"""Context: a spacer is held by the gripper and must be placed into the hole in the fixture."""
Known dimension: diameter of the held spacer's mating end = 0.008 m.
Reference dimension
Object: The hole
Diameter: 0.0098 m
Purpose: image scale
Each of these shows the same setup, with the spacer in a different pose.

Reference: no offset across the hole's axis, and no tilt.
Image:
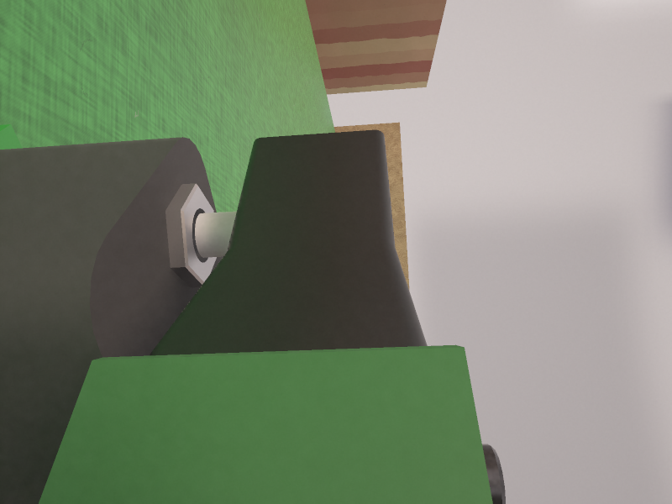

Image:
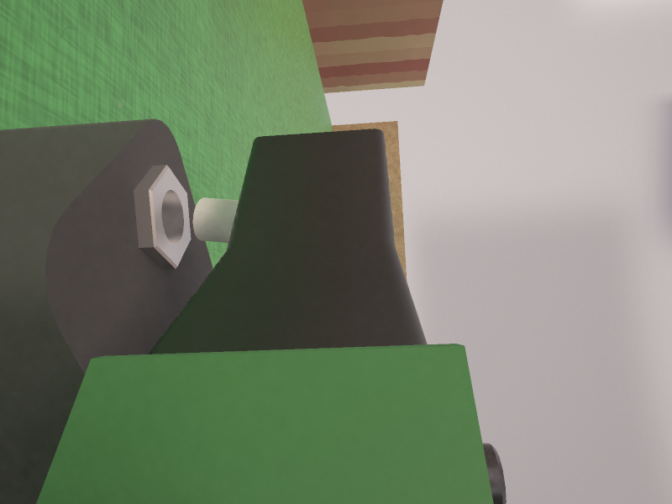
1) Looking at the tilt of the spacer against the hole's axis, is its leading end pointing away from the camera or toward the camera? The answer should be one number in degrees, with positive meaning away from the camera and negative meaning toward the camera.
+8.3
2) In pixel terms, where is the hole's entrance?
[173, 217]
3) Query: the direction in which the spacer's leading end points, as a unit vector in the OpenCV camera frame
[-0.97, -0.09, 0.20]

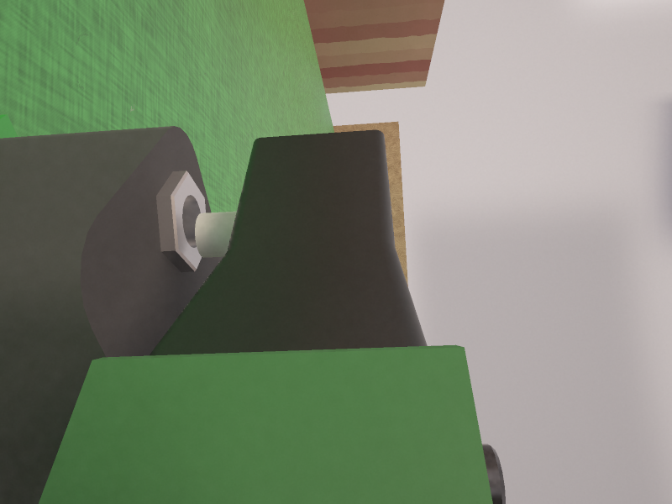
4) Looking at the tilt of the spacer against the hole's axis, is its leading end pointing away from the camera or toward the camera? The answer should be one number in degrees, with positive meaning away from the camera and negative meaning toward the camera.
0.0
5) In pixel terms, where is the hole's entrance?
[192, 221]
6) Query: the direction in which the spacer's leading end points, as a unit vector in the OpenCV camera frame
[-1.00, 0.05, 0.07]

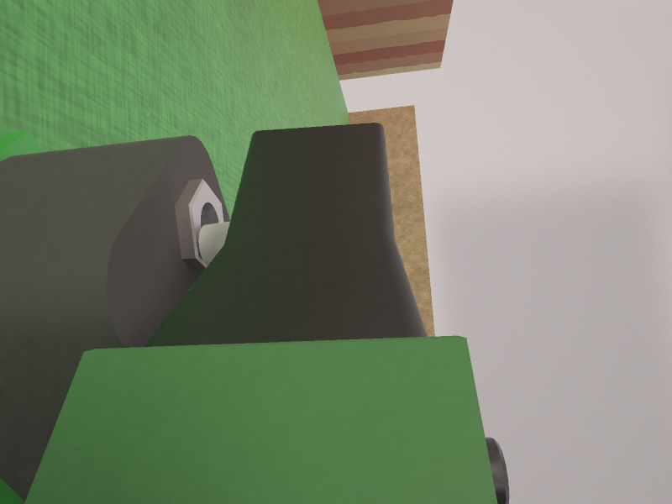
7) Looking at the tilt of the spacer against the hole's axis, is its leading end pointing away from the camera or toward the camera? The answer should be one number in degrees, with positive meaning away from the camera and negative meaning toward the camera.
+2.8
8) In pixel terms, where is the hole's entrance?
[210, 227]
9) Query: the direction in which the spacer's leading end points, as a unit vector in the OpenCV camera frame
[-0.98, 0.12, 0.17]
